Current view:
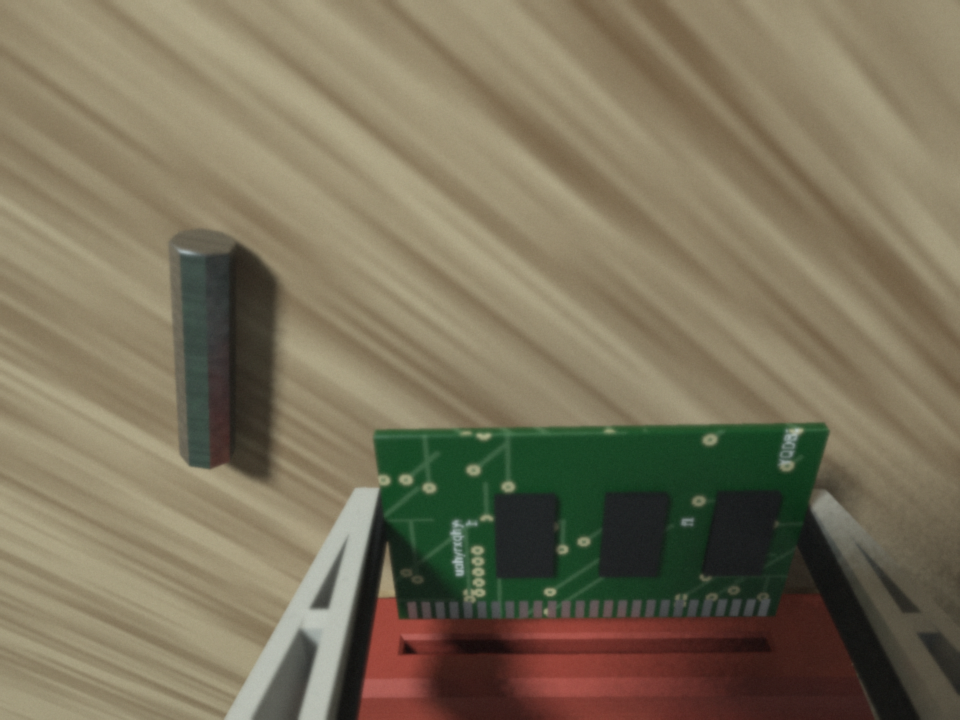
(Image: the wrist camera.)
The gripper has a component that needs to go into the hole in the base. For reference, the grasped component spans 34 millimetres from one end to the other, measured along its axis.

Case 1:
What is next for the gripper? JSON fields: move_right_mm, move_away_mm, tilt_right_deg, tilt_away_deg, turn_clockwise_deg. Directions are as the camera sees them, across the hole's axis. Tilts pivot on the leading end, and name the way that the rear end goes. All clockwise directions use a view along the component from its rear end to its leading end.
{"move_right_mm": 0.3, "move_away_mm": 0.1, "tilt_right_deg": 0, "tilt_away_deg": 0, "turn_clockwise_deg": 0}

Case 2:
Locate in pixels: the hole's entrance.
(585, 643)

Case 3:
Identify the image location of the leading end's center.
(584, 614)

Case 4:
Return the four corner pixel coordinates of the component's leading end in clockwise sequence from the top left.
(404, 611), (766, 608), (770, 617), (403, 620)

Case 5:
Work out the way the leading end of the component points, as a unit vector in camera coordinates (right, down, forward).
[0.03, 0.84, 0.54]

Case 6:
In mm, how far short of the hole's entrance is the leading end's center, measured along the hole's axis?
6.8 mm

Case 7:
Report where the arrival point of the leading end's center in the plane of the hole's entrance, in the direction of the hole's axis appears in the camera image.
(582, 643)

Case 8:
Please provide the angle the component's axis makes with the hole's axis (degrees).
0
